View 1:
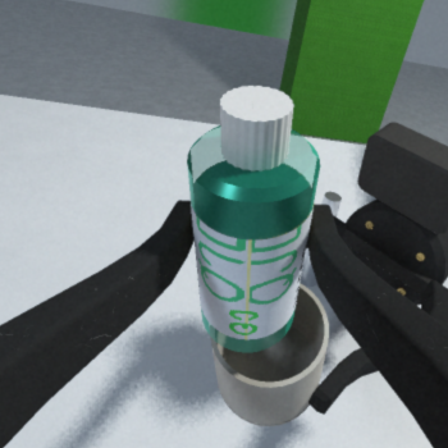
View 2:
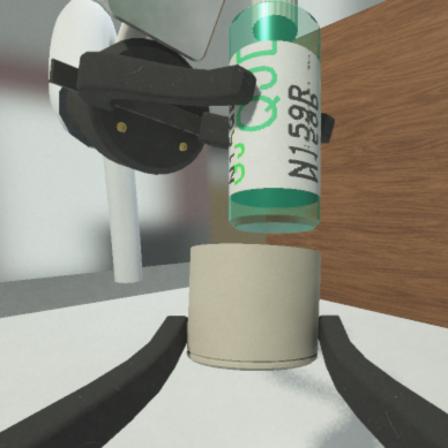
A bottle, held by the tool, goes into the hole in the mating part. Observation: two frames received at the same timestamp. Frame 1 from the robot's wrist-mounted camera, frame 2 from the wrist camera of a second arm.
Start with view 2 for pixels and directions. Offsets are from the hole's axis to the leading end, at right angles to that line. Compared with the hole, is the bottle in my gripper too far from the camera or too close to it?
It's too far from the camera.
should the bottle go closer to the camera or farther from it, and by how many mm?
closer to the camera, 4.7 mm
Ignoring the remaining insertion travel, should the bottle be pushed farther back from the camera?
No.
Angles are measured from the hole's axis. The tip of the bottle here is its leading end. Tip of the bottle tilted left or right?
Right
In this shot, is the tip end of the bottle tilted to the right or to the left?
It's tilted to the right.
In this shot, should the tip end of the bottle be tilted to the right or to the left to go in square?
It should be tilted to the left.
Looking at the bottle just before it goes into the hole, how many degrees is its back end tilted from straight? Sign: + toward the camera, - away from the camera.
+1.7°
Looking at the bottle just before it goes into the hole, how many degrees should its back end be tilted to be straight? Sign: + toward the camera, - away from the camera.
-1.7°
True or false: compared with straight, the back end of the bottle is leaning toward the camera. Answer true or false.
true
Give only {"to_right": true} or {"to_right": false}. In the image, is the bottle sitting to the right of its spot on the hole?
{"to_right": true}
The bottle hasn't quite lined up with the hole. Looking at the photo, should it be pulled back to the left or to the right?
It should be pulled back to the left.
